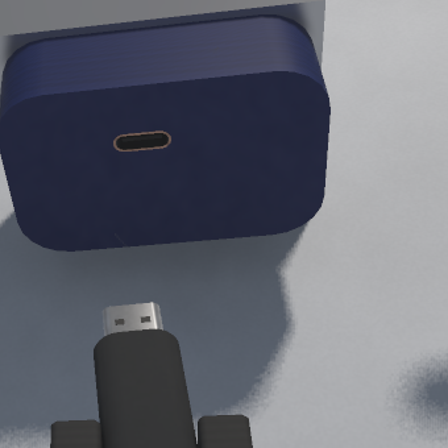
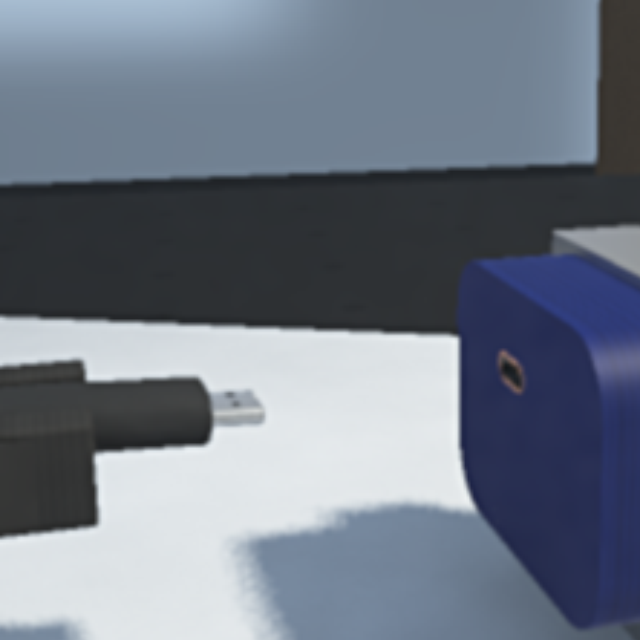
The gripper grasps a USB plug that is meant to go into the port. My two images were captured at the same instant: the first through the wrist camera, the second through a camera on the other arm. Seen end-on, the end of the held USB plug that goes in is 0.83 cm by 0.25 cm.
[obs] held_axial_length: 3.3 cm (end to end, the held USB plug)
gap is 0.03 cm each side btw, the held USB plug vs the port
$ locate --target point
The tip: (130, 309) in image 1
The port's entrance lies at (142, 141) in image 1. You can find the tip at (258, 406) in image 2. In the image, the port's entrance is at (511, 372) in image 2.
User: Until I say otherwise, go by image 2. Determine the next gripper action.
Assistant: Tilt the USB plug's back end 2 deg toward the bottom of the picture and 5 deg away from the viewer, pivoting on its tip. Turn it 3 deg anticlockwise, as seen from its back end. Move the USB plug 1 mm toward the top of the picture and 4 mm toward the viewer. Then slide it straight in.
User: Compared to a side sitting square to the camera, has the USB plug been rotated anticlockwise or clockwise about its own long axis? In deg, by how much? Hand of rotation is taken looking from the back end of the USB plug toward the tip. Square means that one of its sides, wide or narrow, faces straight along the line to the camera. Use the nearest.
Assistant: Clockwise, 21 deg
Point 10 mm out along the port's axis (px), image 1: (144, 182)
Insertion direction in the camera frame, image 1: [0.02, -0.70, 0.71]
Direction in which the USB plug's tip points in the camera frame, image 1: [-0.04, -0.65, 0.76]
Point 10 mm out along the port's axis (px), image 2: (439, 379)
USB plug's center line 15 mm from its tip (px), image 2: (140, 414)
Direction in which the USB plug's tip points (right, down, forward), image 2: [0.94, -0.03, 0.35]
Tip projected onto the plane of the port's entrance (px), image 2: (502, 382)
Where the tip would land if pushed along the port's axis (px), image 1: (123, 154)
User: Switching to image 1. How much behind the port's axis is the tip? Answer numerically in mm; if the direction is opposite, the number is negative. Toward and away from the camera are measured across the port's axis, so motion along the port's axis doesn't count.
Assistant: +3
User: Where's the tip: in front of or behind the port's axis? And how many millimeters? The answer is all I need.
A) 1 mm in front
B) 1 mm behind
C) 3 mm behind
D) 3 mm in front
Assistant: C
